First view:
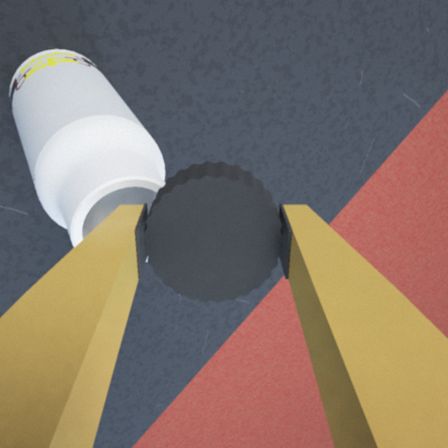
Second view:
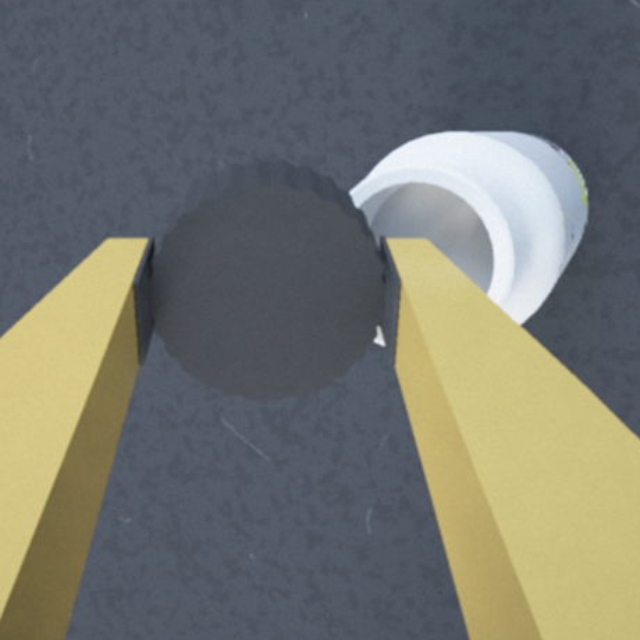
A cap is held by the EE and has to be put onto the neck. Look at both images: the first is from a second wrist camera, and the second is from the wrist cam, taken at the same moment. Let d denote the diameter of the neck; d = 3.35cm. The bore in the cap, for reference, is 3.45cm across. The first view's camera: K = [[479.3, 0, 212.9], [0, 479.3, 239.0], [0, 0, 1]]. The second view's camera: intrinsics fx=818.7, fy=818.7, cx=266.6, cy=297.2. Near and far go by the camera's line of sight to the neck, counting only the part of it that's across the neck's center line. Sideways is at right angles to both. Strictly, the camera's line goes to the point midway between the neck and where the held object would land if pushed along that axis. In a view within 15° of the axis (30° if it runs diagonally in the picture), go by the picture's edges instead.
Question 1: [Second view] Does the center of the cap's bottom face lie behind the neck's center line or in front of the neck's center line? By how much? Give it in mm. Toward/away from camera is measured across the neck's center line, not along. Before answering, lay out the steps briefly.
The second view: leading end at [267, 265], neck at [413, 261]
The first view: leading end at [213, 223], neck at [128, 226]
Let g be the gap along the axis, d the offset away from the second view's camera, and s the offset downward in the second view
s ≈ -9.3 mm
In the second view it looks 22.4 mm out along the axis: 0.29 g + 0.95 d + 0.11 s = 22.4
In the first view it looks 10.5 mm out along the axis: 0.61 g - 0.14 d - 0.78 s = 10.5
Solving: g = 10.3 mm, d = 21.5 mm
=> behind, 21.5 mm
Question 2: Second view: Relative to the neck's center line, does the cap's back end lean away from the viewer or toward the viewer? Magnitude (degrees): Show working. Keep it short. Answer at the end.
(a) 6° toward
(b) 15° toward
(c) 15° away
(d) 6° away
Leading end at [267, 265]
10 mm back along its center line: [267, 289]
If it were straight, that would be at [241, 274]
The difference has a component of 14.2 px toward the viewer
At about 5.43 px/mm, that's 14.2 / 5.43 = 2.6 mm
Its back end leans asin(2.6 / 10) = 15° that way, so its leading end points away from the viewer
=> b
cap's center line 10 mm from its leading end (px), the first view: [213, 237]
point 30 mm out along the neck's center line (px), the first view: [161, 291]
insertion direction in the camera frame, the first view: [-0.41, -0.57, 0.71]
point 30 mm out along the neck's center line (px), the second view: [360, 291]
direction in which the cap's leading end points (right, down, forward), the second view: [0.00, -0.42, 0.91]
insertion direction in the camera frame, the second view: [0.41, -0.18, 0.89]
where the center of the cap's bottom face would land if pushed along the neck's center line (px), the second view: [289, 257]
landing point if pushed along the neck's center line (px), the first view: [200, 206]
